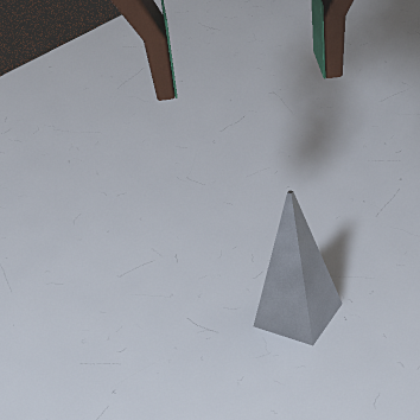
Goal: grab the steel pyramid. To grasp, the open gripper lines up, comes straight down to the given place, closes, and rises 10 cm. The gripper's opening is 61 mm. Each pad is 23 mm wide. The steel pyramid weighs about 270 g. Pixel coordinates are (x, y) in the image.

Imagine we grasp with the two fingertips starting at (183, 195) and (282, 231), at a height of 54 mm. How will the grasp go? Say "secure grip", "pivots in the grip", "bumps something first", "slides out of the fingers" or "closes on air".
bumps something first
